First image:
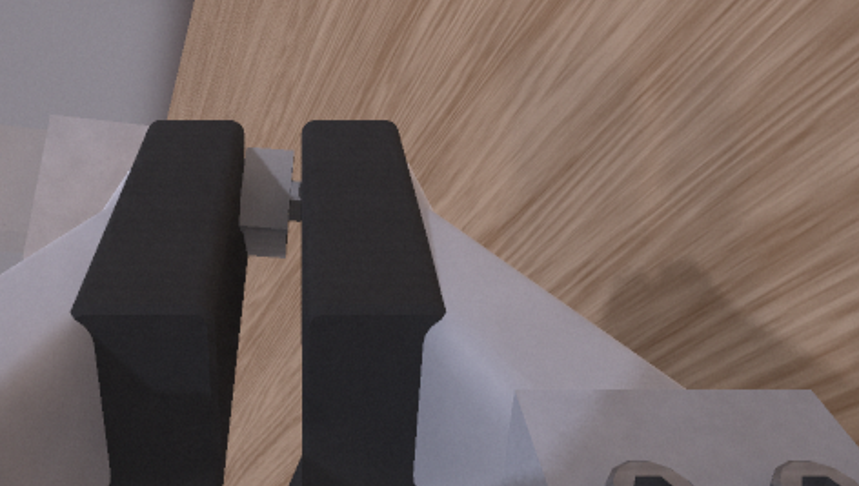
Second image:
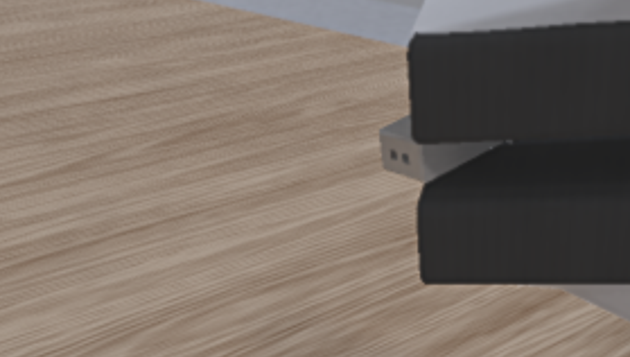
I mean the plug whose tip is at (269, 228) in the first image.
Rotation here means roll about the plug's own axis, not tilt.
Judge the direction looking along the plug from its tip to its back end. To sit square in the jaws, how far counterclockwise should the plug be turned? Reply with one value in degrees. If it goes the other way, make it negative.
-4
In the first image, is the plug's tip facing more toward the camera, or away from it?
Away
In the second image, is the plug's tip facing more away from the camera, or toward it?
Toward
